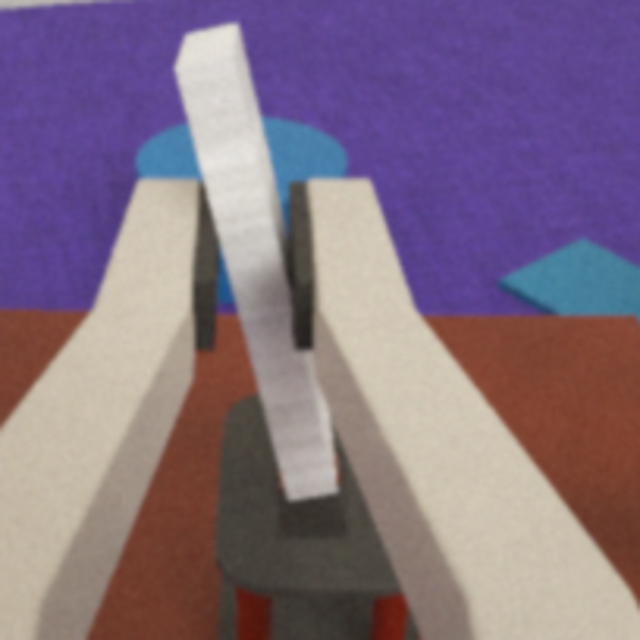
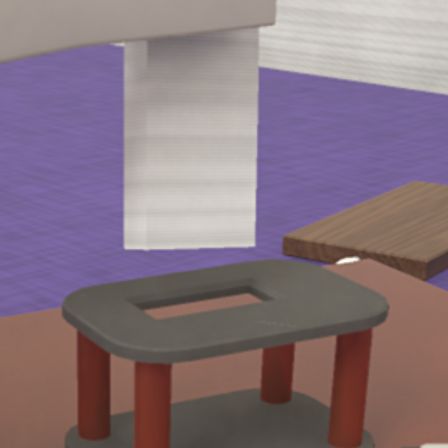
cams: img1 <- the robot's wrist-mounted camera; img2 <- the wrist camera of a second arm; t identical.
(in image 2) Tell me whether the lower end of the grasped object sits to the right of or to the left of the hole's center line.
left
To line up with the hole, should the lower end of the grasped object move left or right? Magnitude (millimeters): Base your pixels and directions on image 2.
right, 2 mm
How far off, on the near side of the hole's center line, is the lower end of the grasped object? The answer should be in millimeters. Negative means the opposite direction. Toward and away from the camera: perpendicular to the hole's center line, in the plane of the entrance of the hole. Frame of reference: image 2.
1
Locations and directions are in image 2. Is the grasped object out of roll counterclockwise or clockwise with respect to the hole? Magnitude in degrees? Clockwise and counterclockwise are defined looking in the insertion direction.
counterclockwise, 1 degree
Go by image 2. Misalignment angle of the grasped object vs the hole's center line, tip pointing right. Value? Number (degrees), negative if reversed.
1
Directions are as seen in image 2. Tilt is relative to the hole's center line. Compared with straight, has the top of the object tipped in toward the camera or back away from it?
It has tipped 14 degrees back away from the camera.
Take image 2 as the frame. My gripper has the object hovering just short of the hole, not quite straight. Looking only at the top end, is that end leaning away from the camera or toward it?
Away from the camera.
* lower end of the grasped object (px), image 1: (310, 459)
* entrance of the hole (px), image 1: (310, 487)
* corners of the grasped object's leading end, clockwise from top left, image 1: (286, 430), (330, 421), (336, 491), (288, 500)
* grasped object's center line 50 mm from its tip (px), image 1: (226, 116)
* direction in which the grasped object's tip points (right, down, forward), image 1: [0.22, 0.90, 0.38]
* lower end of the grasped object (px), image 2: (189, 247)
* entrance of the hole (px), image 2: (205, 297)
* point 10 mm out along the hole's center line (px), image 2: (208, 228)
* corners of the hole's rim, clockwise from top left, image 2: (130, 299), (249, 280), (281, 296), (158, 316)
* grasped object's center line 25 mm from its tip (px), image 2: (191, 58)
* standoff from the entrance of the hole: 8 mm
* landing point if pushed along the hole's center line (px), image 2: (188, 299)
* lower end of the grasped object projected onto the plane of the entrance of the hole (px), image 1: (308, 499)
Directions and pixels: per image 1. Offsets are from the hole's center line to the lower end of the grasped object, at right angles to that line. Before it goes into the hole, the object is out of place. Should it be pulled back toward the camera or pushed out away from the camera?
Pushed out
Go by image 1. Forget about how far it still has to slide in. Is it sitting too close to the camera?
Yes
